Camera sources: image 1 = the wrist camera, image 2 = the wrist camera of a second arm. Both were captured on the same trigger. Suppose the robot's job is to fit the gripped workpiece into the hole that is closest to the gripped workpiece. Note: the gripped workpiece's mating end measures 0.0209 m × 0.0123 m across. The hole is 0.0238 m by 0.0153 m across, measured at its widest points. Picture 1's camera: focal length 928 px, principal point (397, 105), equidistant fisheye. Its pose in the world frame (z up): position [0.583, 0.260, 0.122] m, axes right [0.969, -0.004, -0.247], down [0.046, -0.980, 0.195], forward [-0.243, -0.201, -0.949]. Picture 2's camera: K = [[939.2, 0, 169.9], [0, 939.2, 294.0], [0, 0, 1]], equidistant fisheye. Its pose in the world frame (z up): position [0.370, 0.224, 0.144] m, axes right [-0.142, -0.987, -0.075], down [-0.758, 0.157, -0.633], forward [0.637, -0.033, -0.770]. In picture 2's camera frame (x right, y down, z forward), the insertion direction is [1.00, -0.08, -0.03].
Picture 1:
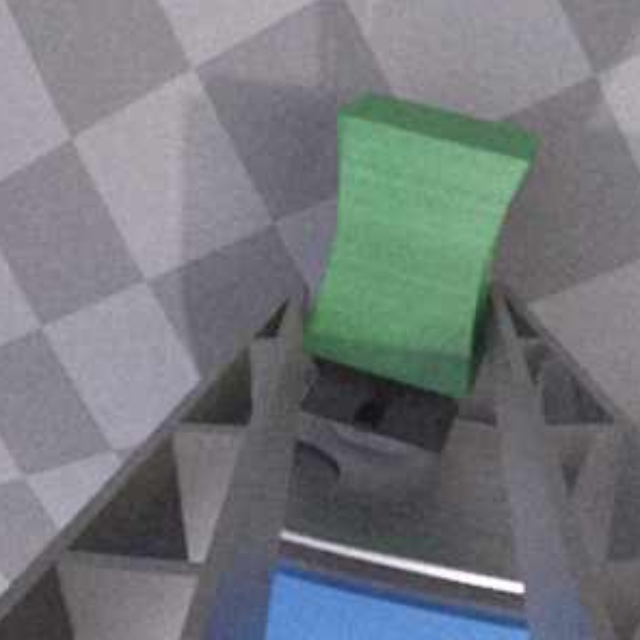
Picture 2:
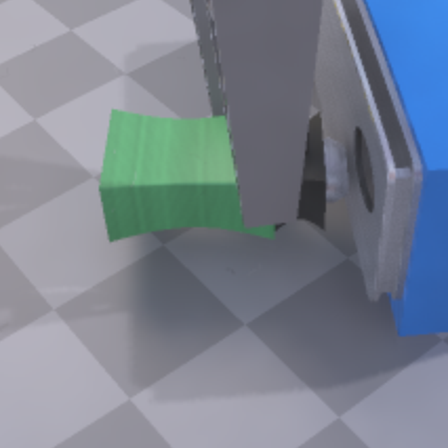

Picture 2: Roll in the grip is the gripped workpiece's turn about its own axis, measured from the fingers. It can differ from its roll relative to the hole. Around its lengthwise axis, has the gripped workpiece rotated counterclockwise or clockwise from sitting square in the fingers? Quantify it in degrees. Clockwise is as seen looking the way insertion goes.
clockwise, 14°

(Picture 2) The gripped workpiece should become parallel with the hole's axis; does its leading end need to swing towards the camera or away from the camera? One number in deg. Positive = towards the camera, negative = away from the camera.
-5

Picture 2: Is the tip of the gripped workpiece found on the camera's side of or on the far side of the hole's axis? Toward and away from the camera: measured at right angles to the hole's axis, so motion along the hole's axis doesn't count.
far side

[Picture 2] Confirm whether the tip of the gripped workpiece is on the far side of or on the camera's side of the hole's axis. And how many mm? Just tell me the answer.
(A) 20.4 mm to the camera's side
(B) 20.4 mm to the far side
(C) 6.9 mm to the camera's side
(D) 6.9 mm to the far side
B

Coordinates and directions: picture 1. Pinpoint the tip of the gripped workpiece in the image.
(374, 434)

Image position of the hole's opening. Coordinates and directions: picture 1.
(273, 459)

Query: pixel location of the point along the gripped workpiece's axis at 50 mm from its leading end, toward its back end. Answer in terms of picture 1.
(429, 189)

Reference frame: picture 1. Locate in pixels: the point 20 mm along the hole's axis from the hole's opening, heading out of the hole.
(276, 364)

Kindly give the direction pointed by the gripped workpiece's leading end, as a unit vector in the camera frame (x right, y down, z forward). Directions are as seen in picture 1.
[-0.19, 0.95, 0.23]

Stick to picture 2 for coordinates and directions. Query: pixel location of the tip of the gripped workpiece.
(345, 169)

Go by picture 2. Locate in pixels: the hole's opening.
(363, 168)

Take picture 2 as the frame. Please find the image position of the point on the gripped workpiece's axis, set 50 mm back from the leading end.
(154, 173)

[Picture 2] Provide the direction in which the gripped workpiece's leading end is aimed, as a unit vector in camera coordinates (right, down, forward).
[0.99, -0.01, -0.10]

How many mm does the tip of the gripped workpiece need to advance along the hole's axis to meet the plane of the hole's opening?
1.0 mm

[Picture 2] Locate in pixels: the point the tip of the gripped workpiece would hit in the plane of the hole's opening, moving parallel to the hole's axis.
(349, 169)

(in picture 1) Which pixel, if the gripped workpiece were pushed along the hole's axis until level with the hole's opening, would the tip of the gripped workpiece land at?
(373, 438)
